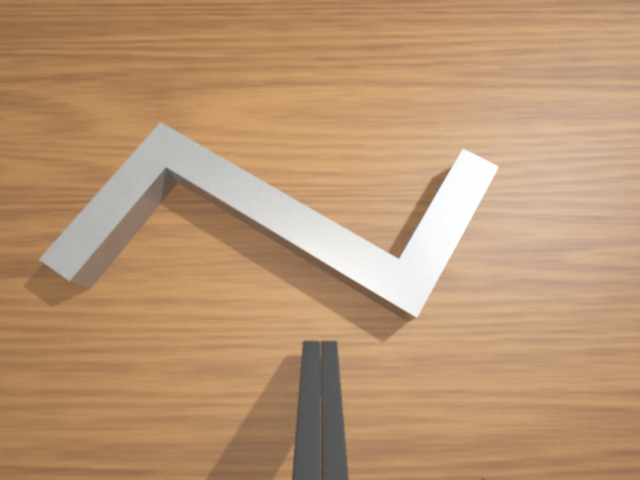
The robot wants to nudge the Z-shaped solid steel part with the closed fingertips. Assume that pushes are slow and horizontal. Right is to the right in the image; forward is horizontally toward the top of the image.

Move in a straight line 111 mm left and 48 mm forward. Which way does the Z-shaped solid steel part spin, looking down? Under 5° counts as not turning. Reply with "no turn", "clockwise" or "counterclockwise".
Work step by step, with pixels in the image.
The push goes from [320, 355] to [55, 234].
In the image, it goes mostly left.
The center of mass is at [279, 218].
The push's line passes below the center of mass.
Pushing left, below the center of mass, turns it clockwise.
Answer: clockwise

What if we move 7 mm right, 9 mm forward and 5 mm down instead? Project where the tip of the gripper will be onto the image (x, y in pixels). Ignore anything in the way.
[337, 331]

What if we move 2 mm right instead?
[325, 355]

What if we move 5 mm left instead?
[307, 355]
